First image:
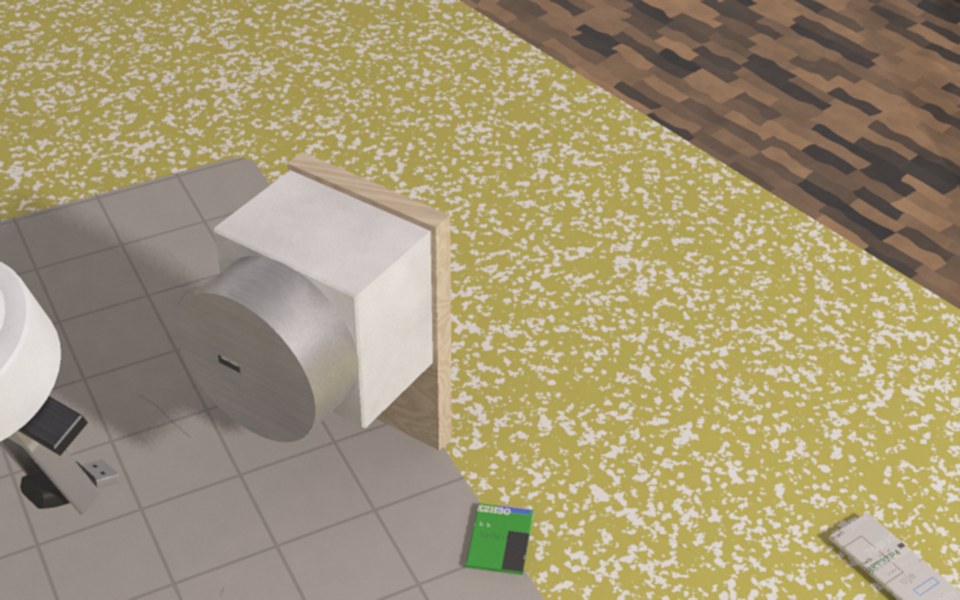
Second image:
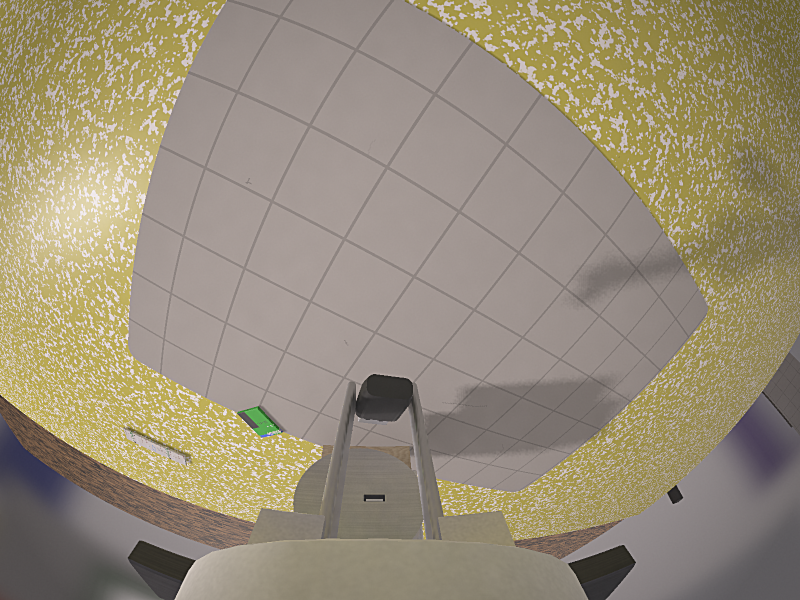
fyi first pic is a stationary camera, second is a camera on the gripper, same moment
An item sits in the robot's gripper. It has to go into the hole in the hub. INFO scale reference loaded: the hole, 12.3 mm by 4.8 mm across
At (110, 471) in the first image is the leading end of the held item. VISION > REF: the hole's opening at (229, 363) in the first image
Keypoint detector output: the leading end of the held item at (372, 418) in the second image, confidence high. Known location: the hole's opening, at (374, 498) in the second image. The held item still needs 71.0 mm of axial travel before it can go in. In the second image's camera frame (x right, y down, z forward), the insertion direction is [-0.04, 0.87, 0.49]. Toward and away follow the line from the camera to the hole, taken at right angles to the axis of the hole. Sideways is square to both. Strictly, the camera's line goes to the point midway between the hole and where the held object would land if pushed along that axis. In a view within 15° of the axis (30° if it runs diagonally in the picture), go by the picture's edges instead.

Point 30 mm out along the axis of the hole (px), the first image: (180, 405)
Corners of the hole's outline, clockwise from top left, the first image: (217, 354), (239, 365), (240, 373), (218, 362)
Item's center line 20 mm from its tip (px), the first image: (66, 483)
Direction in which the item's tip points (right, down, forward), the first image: [0.65, -0.15, 0.74]
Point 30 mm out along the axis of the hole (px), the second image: (373, 473)
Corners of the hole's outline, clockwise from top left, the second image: (363, 494), (385, 494), (385, 501), (363, 501)
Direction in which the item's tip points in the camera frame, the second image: [-0.23, 0.61, 0.76]
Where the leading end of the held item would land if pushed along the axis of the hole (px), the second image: (374, 493)
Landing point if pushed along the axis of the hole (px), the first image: (229, 369)
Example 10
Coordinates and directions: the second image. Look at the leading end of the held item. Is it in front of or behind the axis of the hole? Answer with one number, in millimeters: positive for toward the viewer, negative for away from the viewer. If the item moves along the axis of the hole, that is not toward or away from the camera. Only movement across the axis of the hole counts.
-3
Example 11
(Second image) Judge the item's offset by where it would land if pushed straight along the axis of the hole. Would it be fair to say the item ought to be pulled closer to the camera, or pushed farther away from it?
pulled
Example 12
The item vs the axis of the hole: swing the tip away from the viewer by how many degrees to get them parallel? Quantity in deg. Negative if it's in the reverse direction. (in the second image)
-22
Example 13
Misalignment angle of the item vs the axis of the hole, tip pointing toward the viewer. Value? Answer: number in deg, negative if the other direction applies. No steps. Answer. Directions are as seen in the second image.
-22
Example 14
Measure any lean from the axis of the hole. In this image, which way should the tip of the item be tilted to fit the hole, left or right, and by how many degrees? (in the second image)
Right, 10 degrees
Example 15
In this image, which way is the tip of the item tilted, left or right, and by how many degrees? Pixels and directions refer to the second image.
Left, 10 degrees
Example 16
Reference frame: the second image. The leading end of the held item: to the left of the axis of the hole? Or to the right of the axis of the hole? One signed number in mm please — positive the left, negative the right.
0
